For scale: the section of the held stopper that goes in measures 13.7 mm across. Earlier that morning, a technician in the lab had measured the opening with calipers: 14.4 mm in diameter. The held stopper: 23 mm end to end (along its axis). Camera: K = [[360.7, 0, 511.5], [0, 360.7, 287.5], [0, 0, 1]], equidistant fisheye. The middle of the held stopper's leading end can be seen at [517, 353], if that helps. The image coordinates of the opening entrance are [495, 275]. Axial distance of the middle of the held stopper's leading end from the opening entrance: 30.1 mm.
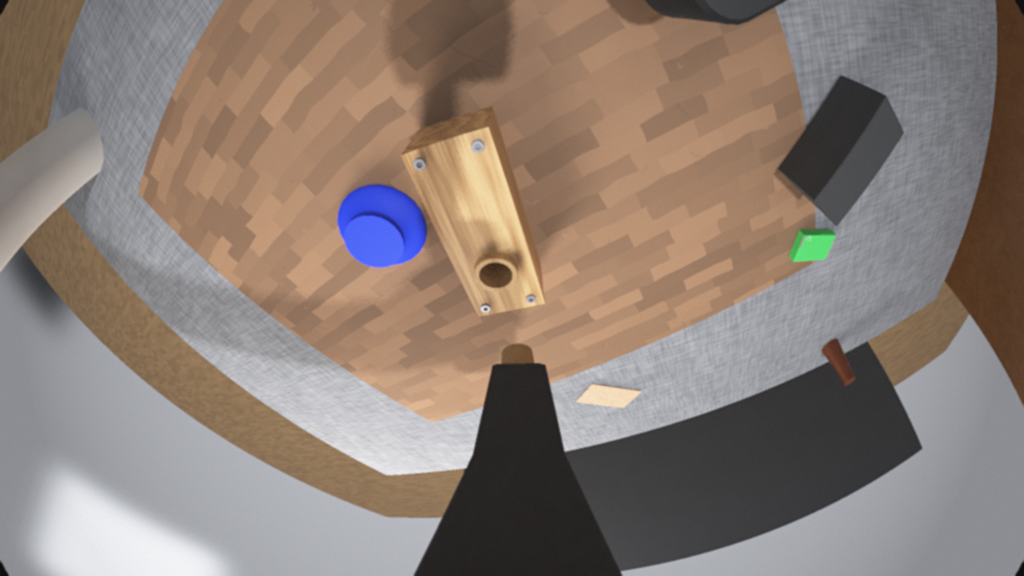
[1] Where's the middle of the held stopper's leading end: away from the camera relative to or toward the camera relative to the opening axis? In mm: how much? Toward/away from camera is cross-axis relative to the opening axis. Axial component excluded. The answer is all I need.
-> Away, 14.0 mm
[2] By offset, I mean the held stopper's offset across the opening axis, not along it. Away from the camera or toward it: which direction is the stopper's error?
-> Away from the camera.
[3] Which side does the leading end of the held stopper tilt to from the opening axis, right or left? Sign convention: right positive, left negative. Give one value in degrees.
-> -1.8
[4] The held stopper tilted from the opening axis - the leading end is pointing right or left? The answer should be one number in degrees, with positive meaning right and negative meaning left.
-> -1.8
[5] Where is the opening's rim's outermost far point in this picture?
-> [495, 288]
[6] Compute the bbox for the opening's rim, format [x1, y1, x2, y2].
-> [478, 262, 512, 288]
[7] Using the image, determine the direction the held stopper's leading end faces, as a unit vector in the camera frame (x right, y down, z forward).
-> [-0.04, -0.68, 0.73]
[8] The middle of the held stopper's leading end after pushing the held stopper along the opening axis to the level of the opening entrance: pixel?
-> [516, 299]
